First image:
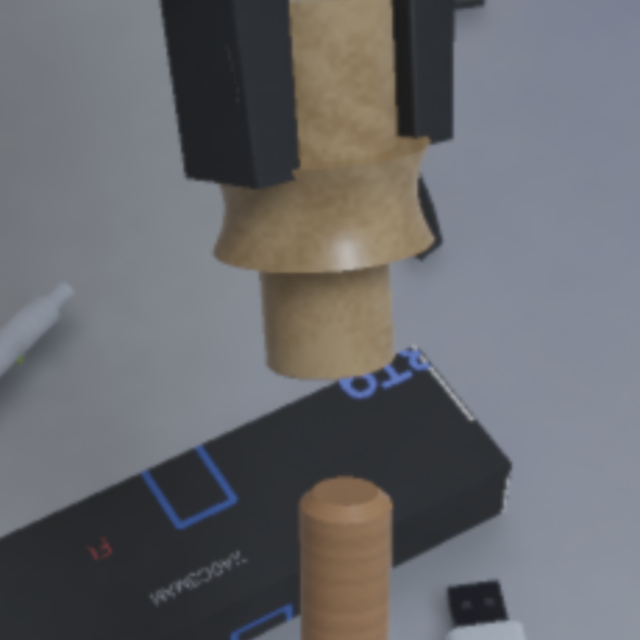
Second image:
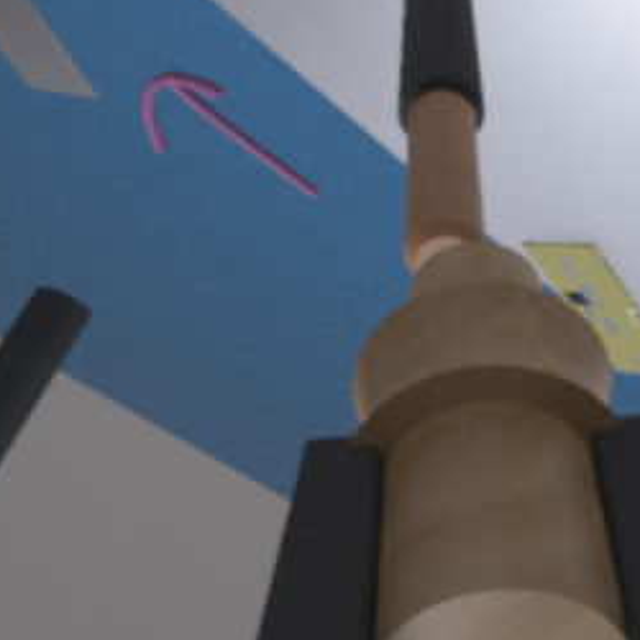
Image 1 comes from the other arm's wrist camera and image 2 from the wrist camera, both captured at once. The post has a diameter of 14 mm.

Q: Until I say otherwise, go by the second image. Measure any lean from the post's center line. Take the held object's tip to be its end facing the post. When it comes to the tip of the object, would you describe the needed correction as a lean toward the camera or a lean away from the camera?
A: Toward

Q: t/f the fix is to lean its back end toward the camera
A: false

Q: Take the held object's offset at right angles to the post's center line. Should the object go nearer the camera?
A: No

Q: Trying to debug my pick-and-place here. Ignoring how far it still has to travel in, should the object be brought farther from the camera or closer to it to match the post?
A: Farther
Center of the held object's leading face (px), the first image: [330, 360]
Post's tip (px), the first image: [345, 491]
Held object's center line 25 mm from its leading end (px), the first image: [320, 195]
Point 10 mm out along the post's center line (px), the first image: [346, 430]
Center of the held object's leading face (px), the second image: [476, 297]
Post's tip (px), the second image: [445, 260]
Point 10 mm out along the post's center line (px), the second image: [446, 303]
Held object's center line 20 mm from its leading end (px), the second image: [483, 400]
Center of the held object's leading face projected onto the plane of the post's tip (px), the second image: [470, 219]
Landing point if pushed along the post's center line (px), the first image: [329, 466]
